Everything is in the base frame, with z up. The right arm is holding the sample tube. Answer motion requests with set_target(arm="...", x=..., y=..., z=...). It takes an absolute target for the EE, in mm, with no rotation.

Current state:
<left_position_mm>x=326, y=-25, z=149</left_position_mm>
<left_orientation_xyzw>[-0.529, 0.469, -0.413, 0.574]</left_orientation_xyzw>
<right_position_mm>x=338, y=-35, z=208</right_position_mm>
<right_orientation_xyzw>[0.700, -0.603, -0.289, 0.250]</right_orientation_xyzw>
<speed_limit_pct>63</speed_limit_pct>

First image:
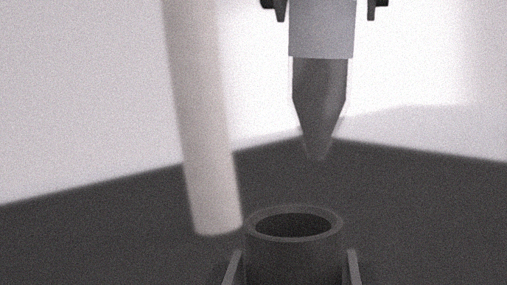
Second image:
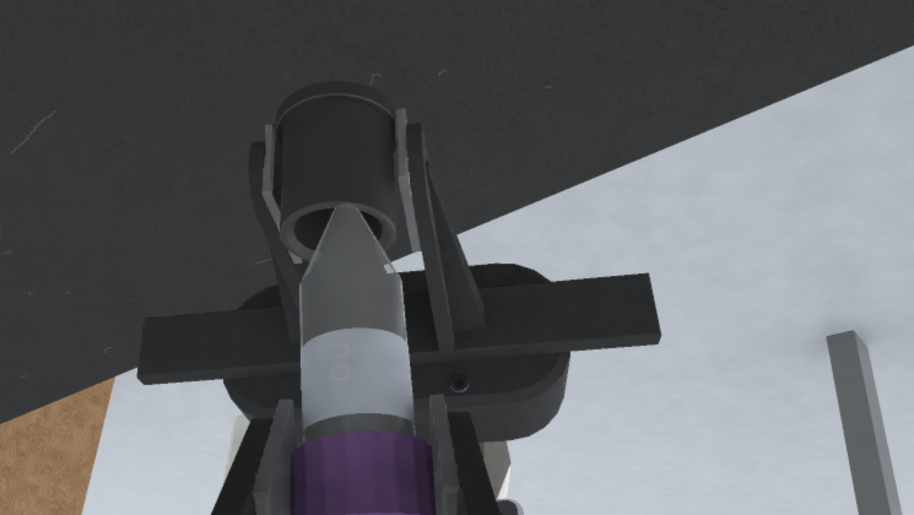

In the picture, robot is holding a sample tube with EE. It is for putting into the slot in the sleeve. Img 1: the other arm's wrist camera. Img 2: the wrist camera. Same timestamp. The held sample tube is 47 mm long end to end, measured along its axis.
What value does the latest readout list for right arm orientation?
[0.700, -0.603, -0.289, 0.250]
